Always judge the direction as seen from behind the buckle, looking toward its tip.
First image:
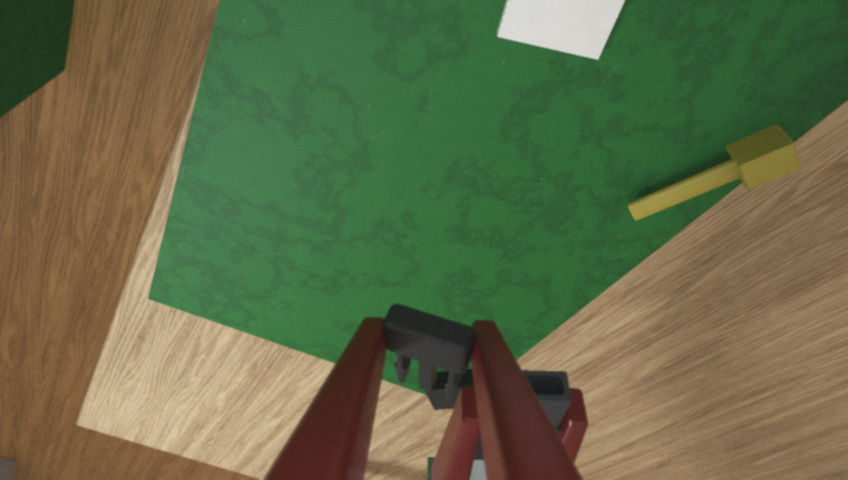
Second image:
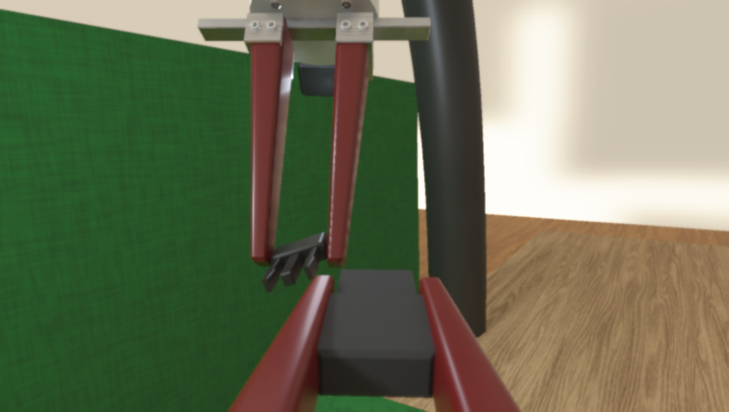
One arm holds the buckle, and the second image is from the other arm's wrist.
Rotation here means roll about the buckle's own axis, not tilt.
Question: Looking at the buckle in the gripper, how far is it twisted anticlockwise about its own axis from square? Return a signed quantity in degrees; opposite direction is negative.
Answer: -19
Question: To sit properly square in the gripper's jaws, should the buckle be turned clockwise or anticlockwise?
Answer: Anticlockwise
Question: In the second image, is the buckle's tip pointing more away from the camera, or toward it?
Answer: Toward
